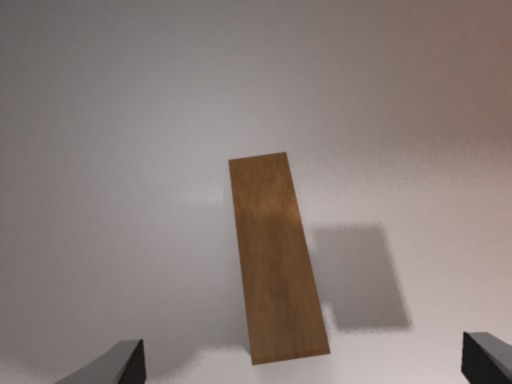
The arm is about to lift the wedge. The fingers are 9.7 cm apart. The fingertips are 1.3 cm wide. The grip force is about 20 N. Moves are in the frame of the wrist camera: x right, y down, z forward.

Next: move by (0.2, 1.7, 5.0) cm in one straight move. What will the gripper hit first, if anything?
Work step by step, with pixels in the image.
Path of the gripper's tip: (302, 355) to (293, 352)
Height above the table: 4.0 cm to -1.3 cm
After 3.7 cm, a finger hits the table at (169, 371).
Answer: The table
